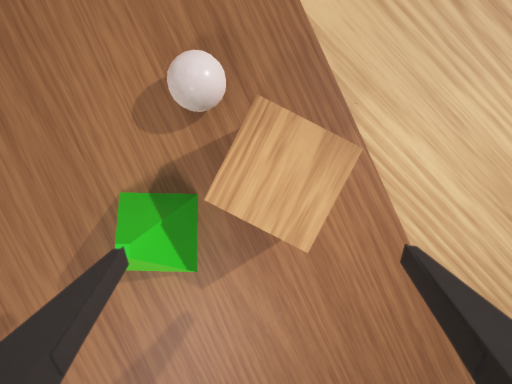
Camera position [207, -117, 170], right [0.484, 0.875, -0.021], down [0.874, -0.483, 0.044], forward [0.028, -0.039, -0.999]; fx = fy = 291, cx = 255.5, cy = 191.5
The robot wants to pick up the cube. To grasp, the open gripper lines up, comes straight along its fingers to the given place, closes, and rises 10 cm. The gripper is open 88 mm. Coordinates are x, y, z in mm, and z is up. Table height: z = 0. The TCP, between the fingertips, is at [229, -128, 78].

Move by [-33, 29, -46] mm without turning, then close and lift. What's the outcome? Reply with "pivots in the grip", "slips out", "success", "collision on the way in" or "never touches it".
success

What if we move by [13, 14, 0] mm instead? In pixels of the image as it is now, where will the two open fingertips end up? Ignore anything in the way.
[183, 271] and [460, 269]

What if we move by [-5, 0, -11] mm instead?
[134, 235] and [379, 232]

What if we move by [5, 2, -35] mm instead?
[172, 242] and [372, 240]
